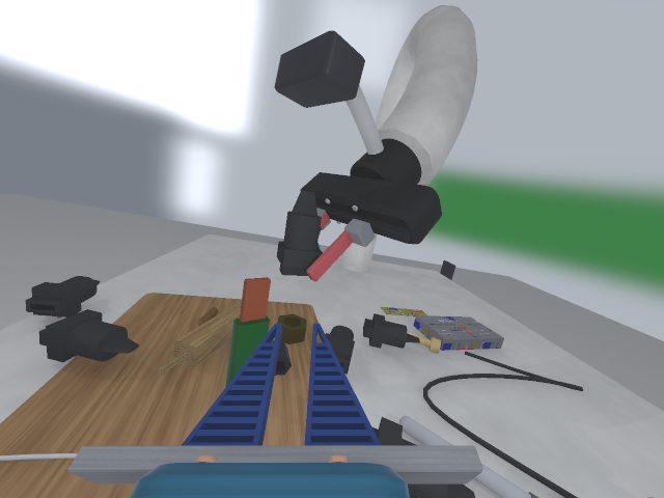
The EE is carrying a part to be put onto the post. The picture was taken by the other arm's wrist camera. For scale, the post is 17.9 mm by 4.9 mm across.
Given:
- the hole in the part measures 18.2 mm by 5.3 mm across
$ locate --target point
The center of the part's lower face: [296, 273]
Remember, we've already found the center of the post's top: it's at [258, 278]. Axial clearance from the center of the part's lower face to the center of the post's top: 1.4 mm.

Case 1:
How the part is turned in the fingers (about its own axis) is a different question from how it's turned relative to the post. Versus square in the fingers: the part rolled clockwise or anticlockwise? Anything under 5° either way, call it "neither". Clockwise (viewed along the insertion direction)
clockwise
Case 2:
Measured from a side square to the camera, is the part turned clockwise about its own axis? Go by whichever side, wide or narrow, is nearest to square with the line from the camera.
no
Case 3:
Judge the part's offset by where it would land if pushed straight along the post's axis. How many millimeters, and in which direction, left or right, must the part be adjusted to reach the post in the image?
26.8 mm, left
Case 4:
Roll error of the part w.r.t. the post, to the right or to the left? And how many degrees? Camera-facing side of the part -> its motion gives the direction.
18.9° left
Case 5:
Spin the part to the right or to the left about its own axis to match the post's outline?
right
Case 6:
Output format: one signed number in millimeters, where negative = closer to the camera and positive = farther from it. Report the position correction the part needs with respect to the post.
-18.4
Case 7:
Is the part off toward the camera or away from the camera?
away from the camera
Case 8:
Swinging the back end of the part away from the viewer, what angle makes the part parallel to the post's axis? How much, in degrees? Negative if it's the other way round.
-0.6
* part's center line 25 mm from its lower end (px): [300, 242]
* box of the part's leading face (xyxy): [279, 270, 312, 276]
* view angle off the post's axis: 69.4°
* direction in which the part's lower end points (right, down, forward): [-0.17, 0.97, 0.20]
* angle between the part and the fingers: 44.5°
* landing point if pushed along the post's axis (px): [295, 275]
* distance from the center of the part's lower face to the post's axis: 32.5 mm
